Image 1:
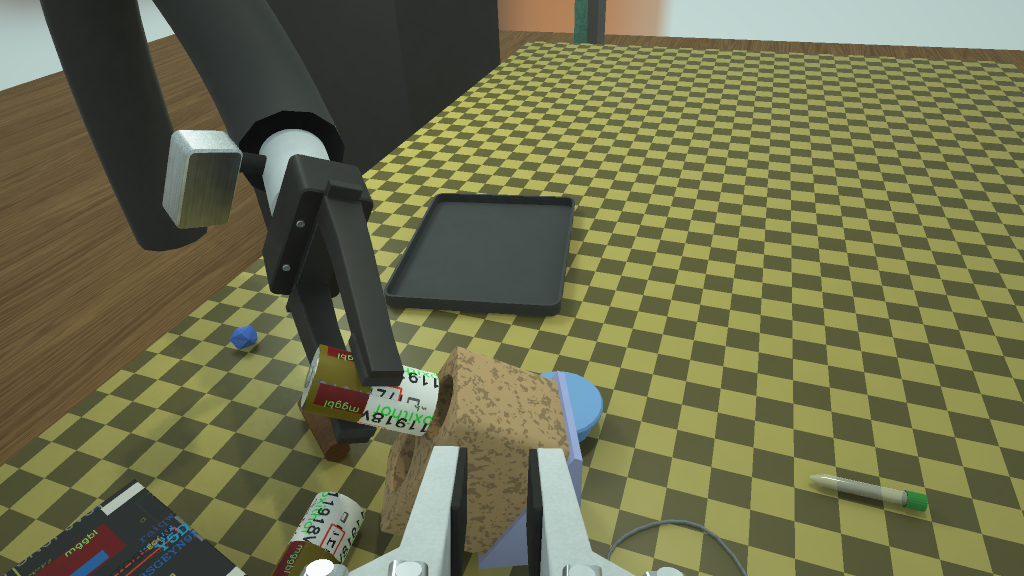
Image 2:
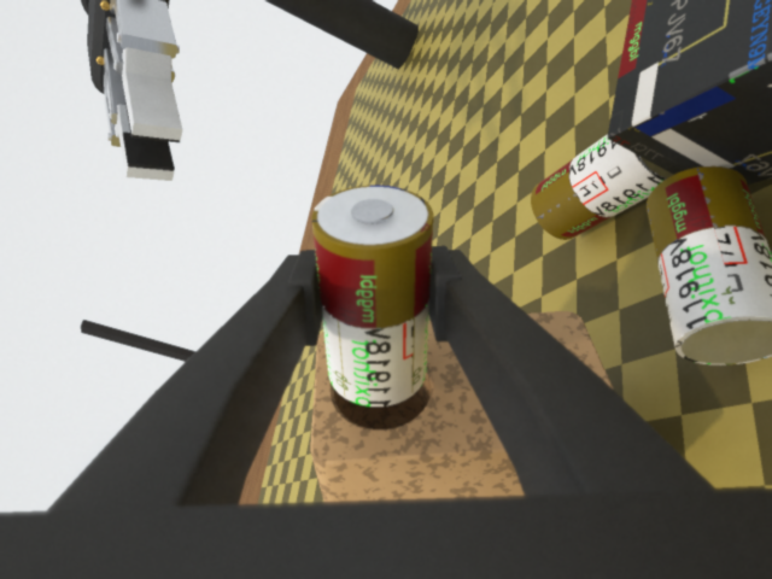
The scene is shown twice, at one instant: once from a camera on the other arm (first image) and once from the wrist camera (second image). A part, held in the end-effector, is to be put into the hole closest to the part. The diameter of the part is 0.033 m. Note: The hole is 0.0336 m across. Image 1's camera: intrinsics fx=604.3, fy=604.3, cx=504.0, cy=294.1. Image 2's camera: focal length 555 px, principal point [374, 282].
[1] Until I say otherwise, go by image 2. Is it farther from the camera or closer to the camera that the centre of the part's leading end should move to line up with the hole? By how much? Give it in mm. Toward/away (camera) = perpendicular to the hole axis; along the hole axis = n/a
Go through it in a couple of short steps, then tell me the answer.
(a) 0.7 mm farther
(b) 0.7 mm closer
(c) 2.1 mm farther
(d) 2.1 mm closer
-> Image 2: tip at [377, 368], hole at [382, 385]
Image 1: tip at [427, 404], hole at [438, 406]
Let g be the gap along the axis, d the offset away from image 2's camera, and s the offset to the right in image 2
s ≈ -1.0 mm
In image 2 it looks 5.8 mm out along the axis: 0.62 g + 0.78 d = 5.8
In image 1 it looks 5.8 mm out along the axis: 0.96 g - 0.22 d + 0.19 s = 5.8
Solving: g = 6.7 mm, d = 2.1 mm
Answer: d
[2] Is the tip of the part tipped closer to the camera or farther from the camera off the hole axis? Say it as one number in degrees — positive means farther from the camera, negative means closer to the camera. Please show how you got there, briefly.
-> If it were straight, the part would be seen about 40° from end-on
It's seen about 43° from end-on
Its tail end leans 43 - 40 = 3° farther from the camera, so its tip points closer to the camera
Answer: -3
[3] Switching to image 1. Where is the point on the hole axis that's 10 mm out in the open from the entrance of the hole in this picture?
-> [421, 401]
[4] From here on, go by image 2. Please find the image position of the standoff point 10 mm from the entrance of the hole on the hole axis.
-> [380, 366]
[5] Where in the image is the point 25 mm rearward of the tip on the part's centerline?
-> [375, 313]
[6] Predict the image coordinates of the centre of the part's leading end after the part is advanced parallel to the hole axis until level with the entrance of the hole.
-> [378, 381]
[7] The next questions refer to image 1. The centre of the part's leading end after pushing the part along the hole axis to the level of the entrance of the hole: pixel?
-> [439, 408]
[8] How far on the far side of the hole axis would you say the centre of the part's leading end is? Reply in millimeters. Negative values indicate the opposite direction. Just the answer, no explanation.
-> -2.2
